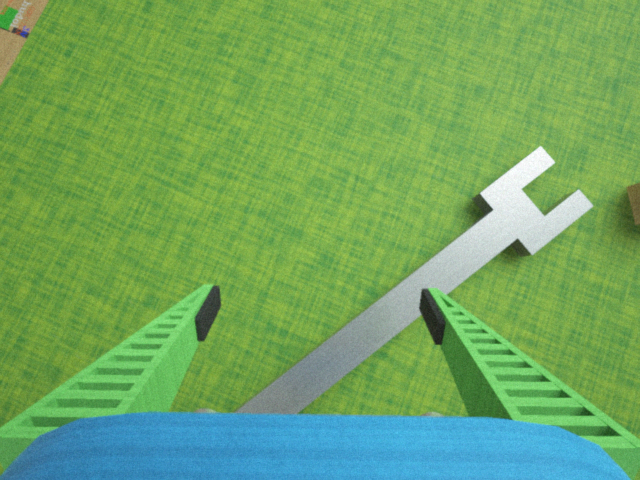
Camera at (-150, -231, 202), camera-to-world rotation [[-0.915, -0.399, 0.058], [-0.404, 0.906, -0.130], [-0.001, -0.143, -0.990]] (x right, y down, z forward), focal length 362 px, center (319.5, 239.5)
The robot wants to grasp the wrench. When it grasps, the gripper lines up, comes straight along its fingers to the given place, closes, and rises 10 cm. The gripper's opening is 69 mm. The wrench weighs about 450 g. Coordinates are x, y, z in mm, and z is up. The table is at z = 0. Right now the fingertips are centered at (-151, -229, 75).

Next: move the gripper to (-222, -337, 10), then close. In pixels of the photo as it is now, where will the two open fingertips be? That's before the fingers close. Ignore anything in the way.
(454, 167) and (579, 169)

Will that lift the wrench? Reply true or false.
false
